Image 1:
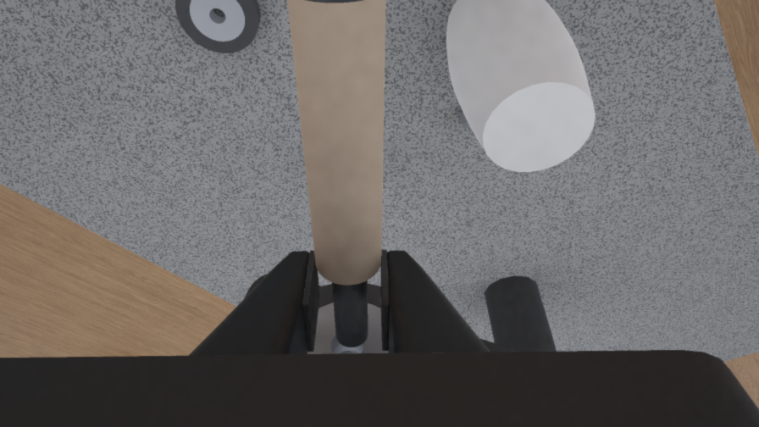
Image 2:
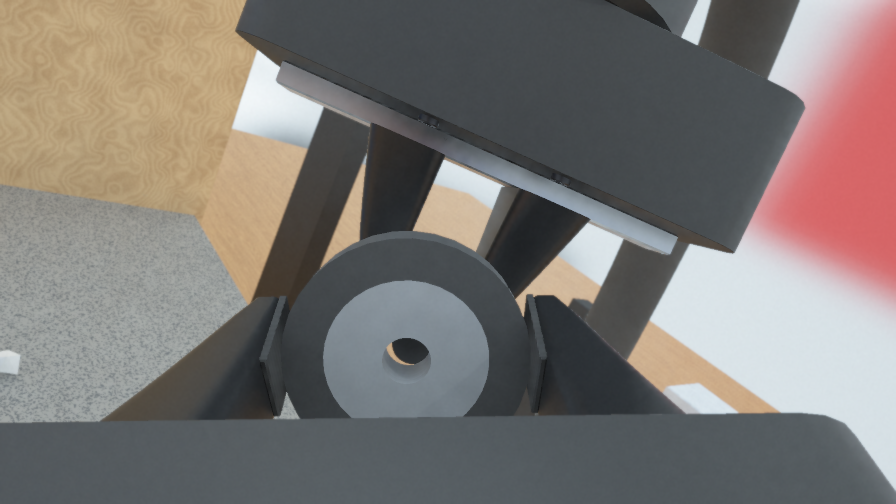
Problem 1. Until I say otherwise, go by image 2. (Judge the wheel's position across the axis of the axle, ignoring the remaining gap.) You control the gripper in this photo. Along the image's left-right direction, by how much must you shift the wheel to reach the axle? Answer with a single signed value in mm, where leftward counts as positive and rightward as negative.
-0.9 mm

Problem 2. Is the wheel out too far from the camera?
No
